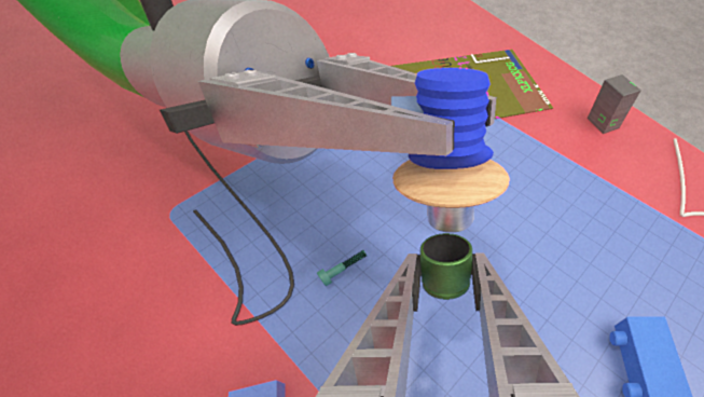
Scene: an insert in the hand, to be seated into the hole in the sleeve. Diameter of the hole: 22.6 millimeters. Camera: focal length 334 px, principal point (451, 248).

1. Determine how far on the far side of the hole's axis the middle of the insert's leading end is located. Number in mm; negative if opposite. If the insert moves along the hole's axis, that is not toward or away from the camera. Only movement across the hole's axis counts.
8.8
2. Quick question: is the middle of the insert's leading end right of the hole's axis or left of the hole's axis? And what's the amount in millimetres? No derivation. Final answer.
Right, 1.9 mm
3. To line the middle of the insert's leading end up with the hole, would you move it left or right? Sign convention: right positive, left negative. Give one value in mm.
-1.9
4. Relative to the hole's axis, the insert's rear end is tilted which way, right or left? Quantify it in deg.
0°
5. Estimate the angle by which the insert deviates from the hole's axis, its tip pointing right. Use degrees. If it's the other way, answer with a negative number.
0
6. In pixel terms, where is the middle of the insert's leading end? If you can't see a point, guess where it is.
(450, 220)
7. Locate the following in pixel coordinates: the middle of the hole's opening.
(446, 247)
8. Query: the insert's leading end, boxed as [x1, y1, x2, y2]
[428, 208, 472, 232]
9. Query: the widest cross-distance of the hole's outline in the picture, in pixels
47 px
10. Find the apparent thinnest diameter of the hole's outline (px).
28 px
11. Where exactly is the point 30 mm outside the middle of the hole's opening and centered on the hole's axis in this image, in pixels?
(446, 191)
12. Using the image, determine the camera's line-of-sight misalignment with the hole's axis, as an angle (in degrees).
53°
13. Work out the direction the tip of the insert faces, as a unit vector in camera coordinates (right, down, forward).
[-0.01, 0.80, 0.61]
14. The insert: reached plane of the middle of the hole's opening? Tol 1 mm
No
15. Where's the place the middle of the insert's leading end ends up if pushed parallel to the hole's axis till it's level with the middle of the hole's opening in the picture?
(450, 237)
